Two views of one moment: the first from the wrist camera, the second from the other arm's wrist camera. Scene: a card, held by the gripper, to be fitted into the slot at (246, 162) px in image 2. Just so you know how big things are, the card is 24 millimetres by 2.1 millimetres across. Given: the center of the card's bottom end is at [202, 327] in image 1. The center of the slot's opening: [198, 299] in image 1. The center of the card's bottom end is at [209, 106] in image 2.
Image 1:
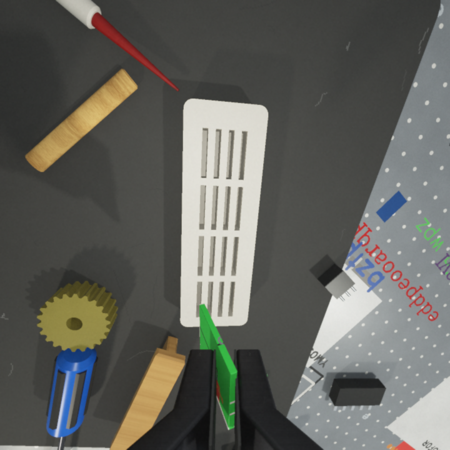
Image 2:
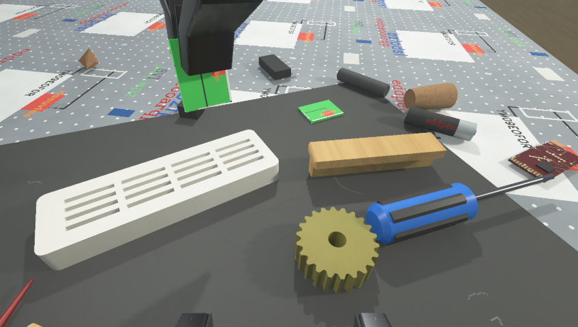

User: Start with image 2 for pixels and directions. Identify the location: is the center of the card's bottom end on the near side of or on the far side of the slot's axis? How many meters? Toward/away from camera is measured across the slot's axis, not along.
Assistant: Near side, 0.0050 m
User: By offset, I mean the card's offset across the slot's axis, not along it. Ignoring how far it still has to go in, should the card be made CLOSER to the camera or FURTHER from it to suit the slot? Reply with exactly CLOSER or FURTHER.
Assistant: FURTHER
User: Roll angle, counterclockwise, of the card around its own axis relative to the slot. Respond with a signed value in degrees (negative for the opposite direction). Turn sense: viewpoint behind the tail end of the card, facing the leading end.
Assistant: 3
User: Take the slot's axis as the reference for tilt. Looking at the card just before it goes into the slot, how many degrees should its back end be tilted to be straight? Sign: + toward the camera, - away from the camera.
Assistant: +15°
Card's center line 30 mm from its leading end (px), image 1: [230, 396]
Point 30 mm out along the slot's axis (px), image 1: [199, 334]
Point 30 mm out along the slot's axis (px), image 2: [242, 123]
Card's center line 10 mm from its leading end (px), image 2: [205, 86]
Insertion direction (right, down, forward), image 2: [-0.02, 0.73, 0.68]
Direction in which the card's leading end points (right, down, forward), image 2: [0.07, 0.88, 0.47]
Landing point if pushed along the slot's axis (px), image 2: [221, 171]
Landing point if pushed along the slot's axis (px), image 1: [200, 275]
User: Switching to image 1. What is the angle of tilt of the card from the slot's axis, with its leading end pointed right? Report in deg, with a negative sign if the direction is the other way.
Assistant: -15
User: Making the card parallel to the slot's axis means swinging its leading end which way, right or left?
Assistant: Right
